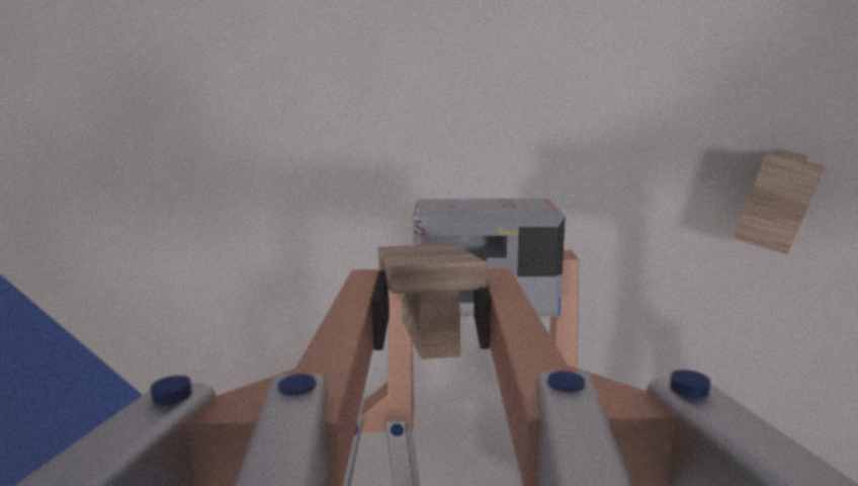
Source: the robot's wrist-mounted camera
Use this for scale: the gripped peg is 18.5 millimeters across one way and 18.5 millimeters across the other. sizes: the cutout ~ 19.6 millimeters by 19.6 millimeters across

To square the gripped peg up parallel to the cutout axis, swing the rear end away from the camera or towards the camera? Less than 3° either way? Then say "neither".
Away
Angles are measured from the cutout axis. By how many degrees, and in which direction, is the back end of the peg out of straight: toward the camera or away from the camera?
9°, toward the camera
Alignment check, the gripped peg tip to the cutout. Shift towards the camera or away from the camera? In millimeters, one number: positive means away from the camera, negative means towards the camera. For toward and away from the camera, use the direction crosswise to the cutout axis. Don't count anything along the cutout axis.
+1.9
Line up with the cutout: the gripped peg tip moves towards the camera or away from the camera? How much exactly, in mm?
Away, 1.9 mm
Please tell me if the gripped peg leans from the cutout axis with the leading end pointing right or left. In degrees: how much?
Left, 11°
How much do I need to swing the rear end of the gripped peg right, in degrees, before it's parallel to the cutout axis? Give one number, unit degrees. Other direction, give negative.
-11
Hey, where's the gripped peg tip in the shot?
(416, 282)
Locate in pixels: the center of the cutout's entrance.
(470, 269)
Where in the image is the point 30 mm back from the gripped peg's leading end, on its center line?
(437, 308)
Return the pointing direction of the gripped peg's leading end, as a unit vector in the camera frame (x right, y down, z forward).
[-0.18, -0.10, 0.98]
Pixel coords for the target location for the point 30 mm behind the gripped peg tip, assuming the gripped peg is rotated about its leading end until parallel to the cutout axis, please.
(409, 330)
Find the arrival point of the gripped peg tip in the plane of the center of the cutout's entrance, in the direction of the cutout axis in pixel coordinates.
(419, 263)
